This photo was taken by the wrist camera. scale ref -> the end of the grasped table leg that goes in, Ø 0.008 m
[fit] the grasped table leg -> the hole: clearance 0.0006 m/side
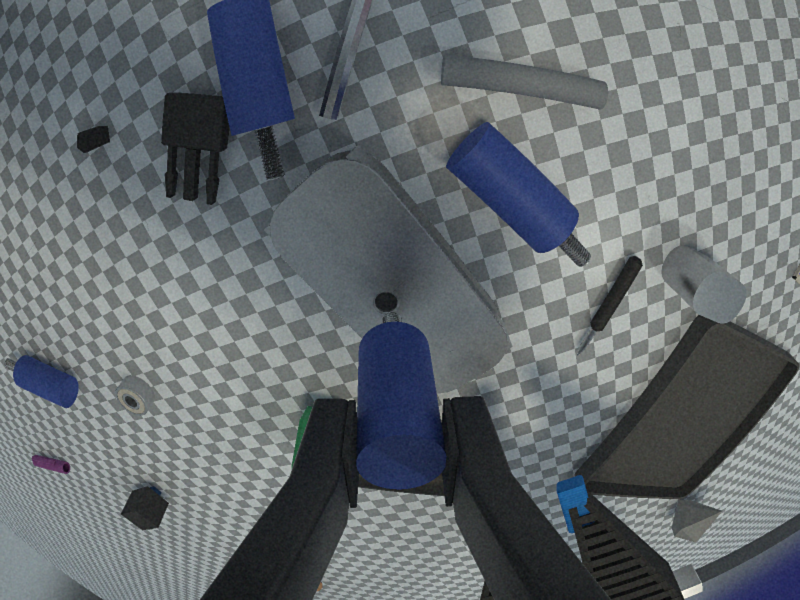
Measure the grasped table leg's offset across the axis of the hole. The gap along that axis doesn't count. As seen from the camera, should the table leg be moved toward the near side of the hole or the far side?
near

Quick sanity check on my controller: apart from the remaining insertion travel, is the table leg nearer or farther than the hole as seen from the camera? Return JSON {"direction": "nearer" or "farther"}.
{"direction": "farther"}

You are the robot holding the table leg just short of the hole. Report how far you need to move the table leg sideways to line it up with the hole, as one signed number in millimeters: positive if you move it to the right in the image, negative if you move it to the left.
-3 mm

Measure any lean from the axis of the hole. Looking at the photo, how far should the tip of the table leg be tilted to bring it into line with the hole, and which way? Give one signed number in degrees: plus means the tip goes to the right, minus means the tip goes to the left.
4°

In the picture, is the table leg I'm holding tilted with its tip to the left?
Yes

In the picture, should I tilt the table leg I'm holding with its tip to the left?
No
